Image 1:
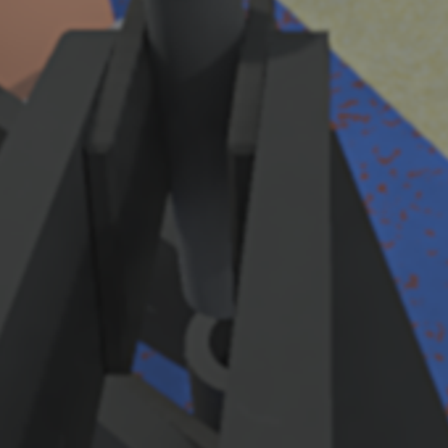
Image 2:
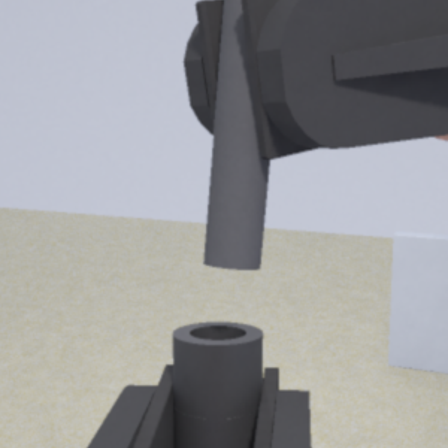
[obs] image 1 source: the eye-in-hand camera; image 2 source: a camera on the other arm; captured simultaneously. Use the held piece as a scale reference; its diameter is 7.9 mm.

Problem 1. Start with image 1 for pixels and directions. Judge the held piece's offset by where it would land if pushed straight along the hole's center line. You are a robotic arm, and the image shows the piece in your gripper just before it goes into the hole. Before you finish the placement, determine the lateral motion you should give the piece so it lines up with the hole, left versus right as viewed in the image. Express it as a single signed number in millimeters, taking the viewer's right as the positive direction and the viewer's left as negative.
+2.0 mm
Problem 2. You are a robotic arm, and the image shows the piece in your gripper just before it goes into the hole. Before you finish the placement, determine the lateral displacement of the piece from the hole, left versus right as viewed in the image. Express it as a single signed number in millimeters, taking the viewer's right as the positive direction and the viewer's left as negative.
-2.0 mm
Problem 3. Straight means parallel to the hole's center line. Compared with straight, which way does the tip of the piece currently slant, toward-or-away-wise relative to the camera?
Away from the camera
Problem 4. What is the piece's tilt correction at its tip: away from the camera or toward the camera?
The tip needs 5° toward the camera.
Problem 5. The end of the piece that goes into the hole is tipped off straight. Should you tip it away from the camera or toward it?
toward
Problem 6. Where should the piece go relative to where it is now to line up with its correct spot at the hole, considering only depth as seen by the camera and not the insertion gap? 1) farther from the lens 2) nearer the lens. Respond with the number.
1
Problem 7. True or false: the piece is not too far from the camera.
True
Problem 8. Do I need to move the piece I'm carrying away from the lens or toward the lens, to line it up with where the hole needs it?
I need to move it away from the lens.
